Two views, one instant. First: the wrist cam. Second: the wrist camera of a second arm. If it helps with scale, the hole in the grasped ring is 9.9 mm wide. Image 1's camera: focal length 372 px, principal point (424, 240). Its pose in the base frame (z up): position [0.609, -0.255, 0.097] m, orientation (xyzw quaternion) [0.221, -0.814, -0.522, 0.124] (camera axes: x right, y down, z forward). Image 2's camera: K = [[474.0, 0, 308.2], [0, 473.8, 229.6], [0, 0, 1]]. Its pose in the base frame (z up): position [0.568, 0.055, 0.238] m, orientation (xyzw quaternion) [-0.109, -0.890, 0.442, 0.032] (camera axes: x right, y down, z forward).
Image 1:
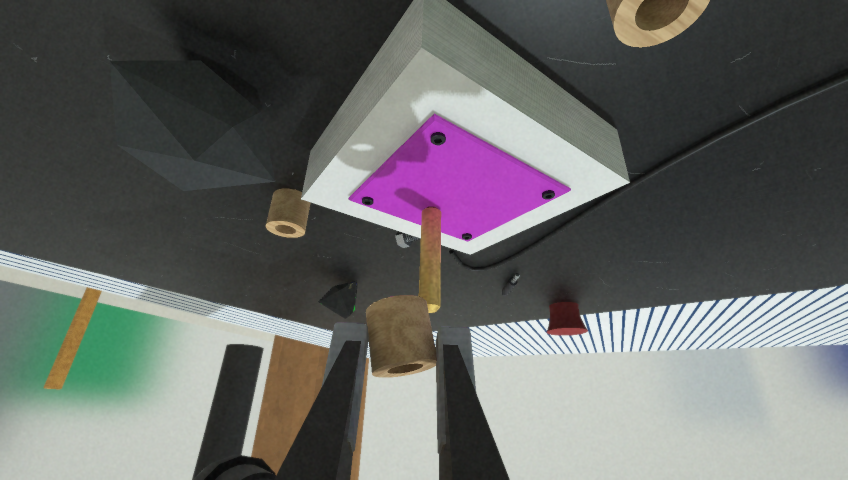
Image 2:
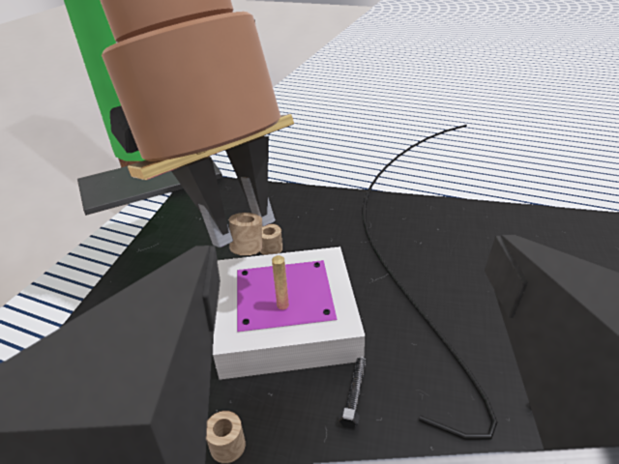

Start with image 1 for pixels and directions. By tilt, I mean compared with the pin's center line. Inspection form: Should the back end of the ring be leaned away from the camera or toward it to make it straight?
The back end should be leaned 5.9° away from the camera.
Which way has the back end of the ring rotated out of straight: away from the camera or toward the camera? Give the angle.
Toward the camera, 5.9°
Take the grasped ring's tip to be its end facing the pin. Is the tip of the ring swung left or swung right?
It's swung left.
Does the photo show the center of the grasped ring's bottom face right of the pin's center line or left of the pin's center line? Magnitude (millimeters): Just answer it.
10.4 mm left
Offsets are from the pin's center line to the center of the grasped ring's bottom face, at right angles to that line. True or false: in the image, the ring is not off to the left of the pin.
False
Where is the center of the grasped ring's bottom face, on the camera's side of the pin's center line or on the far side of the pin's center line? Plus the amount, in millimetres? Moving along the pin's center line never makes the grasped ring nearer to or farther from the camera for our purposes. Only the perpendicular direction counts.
16.0 mm to the camera's side
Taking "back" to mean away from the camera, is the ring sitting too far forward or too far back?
too far forward
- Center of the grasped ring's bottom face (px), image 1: (396, 307)
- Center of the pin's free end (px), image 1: (429, 311)
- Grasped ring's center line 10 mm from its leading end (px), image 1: (401, 340)
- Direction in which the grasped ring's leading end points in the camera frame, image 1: [-0.17, -0.85, 0.50]
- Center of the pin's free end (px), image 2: (277, 257)
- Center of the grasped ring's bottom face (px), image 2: (245, 247)
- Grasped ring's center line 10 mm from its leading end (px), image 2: (245, 232)
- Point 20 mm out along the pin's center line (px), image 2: (274, 229)
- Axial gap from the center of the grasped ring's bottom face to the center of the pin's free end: 3.2 mm
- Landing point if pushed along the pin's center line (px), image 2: (246, 252)
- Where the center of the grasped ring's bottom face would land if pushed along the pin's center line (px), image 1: (397, 296)
